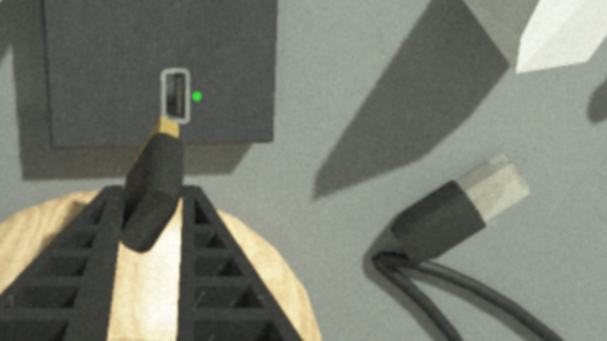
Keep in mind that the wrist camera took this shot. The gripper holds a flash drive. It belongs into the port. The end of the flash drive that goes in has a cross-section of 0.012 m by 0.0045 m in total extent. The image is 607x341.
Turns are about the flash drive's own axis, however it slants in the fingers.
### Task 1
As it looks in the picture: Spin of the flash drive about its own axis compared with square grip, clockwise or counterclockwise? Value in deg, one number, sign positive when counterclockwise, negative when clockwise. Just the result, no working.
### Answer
-29.9

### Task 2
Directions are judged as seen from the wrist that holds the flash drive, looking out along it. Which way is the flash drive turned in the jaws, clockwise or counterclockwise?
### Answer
Clockwise

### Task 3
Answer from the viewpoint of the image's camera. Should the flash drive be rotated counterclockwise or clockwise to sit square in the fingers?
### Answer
Counterclockwise
